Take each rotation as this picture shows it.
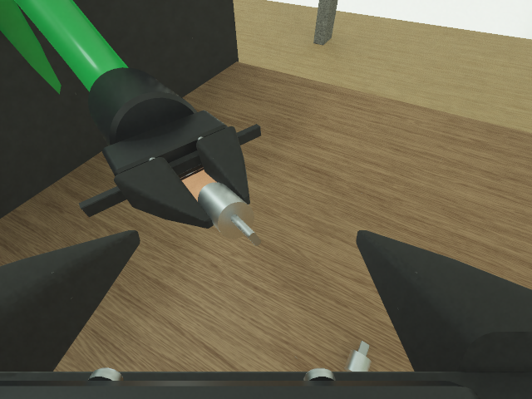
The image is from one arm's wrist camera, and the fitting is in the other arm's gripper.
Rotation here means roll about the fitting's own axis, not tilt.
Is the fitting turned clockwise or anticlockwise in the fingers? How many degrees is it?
16° anticlockwise
